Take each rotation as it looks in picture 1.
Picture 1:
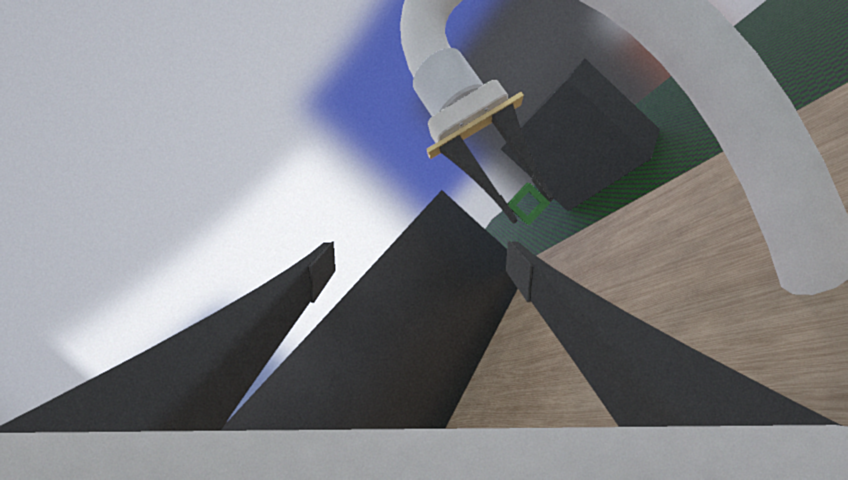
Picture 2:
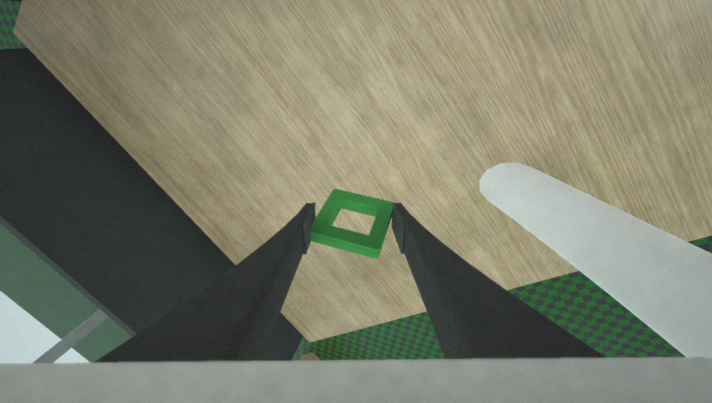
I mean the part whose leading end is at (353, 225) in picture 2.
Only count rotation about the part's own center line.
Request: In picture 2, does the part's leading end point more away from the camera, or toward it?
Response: away

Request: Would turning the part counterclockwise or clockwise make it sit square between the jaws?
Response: clockwise

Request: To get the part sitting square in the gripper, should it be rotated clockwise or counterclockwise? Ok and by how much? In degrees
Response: 18° clockwise
